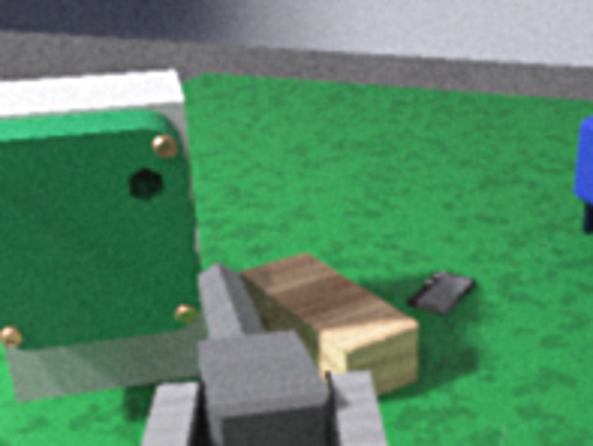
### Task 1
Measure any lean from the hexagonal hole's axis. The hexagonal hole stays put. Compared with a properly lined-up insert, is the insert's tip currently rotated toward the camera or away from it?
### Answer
The tip is rotated 13° away from the camera.
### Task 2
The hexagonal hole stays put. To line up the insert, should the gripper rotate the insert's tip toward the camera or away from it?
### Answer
Rotate the tip 13° toward the camera.
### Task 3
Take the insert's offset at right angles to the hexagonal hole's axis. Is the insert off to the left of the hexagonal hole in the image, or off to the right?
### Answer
It's off to the right.
